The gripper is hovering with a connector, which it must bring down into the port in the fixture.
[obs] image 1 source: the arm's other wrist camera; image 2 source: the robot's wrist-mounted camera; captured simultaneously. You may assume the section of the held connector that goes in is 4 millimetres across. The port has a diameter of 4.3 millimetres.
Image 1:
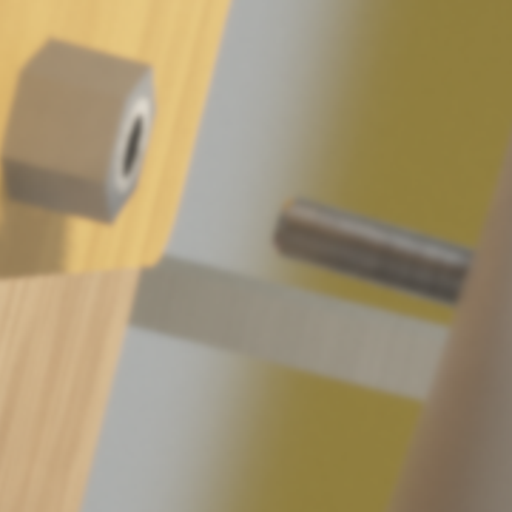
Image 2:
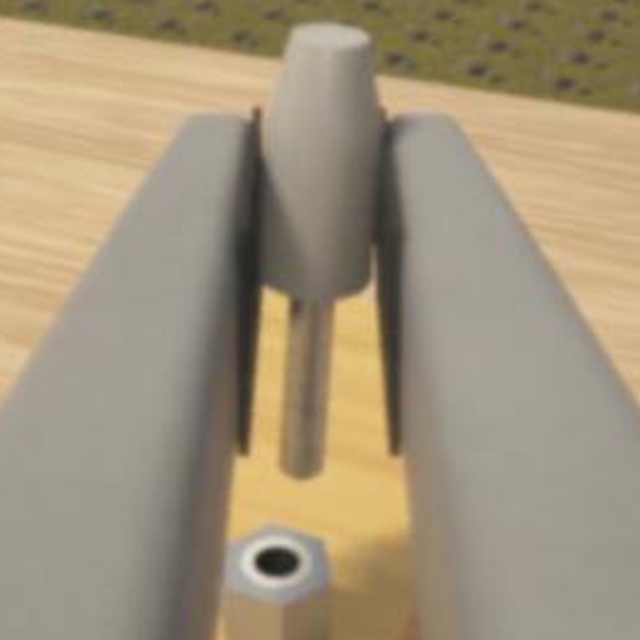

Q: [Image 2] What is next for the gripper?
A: Tilt the connector's rear end 2 degrees left, pivoting on its leading end. Move the connector 2 mm left and 2 mm away from the camera. Then guide it straight in.

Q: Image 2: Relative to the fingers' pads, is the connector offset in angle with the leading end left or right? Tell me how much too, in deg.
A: Left, 4 degrees
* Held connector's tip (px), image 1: [278, 223]
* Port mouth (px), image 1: [132, 145]
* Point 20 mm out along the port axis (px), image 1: [442, 228]
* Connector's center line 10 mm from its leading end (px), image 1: [431, 269]
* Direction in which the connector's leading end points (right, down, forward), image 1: [-0.95, -0.28, -0.13]
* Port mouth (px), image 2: [276, 562]
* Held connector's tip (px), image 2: [300, 471]
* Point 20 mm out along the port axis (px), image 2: [281, 352]
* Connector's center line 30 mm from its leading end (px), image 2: [323, 135]
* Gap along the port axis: 10 mm
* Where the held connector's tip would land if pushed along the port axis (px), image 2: [297, 575]
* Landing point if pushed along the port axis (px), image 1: [120, 181]

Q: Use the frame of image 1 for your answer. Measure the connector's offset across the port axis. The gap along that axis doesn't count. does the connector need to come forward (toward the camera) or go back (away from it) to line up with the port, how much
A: back, 1 mm

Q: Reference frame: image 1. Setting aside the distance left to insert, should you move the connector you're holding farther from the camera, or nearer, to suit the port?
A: Farther
